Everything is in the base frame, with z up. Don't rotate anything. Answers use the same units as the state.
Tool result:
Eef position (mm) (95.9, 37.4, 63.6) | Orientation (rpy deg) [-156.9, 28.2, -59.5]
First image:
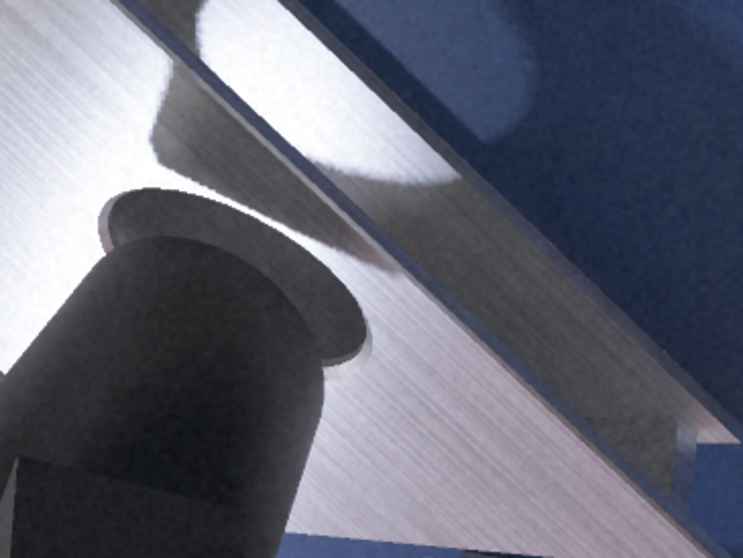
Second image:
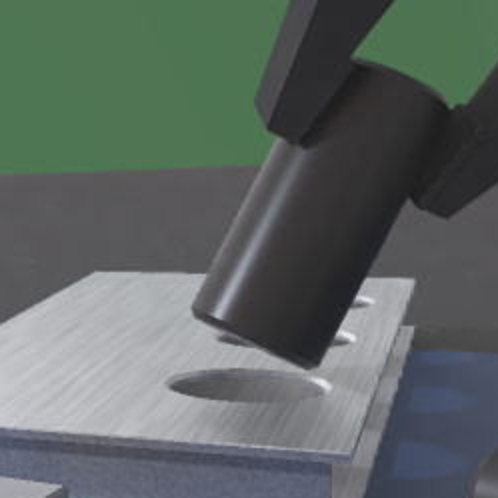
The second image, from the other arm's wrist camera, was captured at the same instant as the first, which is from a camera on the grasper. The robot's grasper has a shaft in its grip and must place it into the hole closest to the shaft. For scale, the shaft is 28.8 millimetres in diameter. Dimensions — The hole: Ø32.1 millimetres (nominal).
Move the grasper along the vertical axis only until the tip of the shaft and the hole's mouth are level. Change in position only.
(0.0, 0.0, -8.9)
